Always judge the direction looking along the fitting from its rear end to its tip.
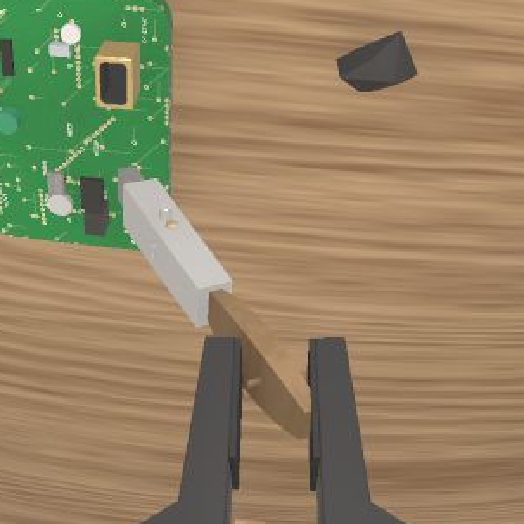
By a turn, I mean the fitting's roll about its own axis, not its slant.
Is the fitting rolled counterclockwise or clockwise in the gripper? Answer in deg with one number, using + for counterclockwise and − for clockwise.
-6
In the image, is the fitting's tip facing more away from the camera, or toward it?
away
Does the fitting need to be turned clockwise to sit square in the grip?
no
